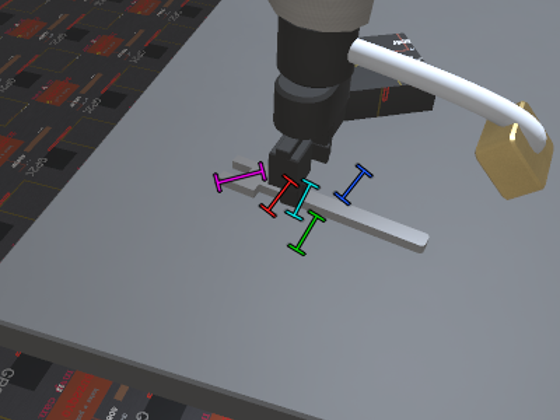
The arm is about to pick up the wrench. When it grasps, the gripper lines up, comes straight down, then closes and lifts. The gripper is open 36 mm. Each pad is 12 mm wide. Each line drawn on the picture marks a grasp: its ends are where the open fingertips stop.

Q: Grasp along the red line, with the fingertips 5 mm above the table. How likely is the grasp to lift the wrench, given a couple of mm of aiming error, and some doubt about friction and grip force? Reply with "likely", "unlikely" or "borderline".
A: likely
